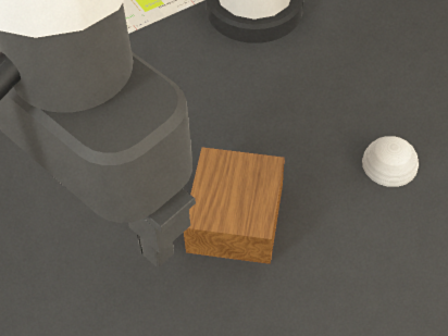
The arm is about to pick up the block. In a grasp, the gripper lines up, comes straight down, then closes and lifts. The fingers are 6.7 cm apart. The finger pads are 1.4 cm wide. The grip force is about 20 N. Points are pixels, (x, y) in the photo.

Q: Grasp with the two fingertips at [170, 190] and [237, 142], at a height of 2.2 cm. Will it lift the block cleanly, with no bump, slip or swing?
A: No
